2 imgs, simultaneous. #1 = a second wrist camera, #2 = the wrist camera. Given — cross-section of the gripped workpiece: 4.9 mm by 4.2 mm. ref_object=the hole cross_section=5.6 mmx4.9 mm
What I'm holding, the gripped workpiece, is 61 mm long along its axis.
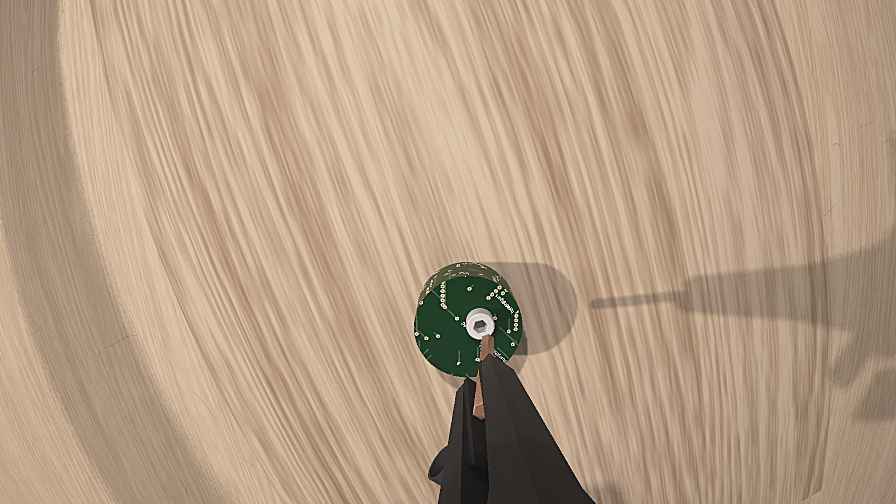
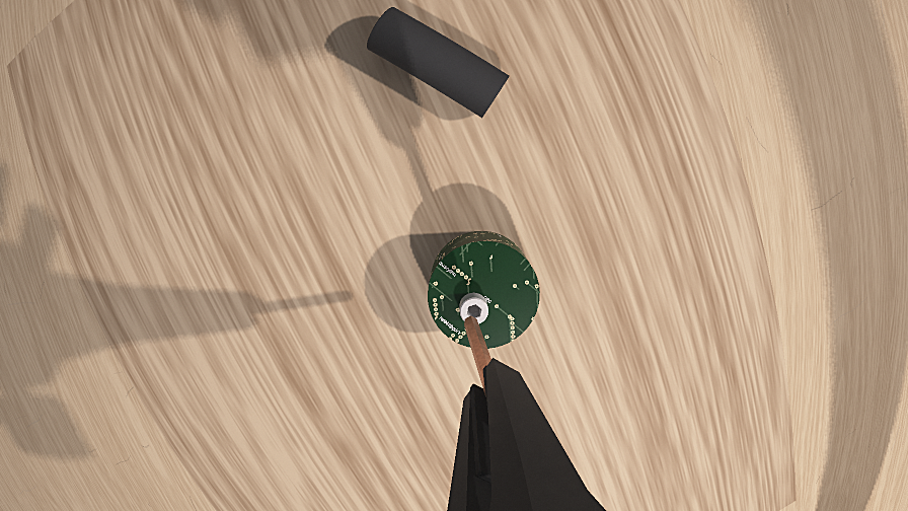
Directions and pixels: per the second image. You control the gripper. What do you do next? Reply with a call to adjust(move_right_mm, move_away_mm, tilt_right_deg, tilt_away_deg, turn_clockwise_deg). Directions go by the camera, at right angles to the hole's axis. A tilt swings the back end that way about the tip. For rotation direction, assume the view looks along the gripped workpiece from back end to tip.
adjust(1.7, 0.5, -6, -6, 8)
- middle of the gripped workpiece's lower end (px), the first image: (487, 340)
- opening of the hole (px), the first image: (480, 327)
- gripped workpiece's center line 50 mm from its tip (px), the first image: (483, 394)
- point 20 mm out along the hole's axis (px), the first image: (484, 347)
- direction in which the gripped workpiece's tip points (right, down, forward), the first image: [0.10, -0.10, 0.99]
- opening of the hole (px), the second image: (474, 311)
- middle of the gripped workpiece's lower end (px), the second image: (470, 321)
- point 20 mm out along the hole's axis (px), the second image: (476, 330)
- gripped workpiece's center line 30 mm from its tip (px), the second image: (484, 365)
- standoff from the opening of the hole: 12 mm
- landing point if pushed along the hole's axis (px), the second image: (469, 310)
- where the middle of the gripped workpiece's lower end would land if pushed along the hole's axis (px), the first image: (485, 328)
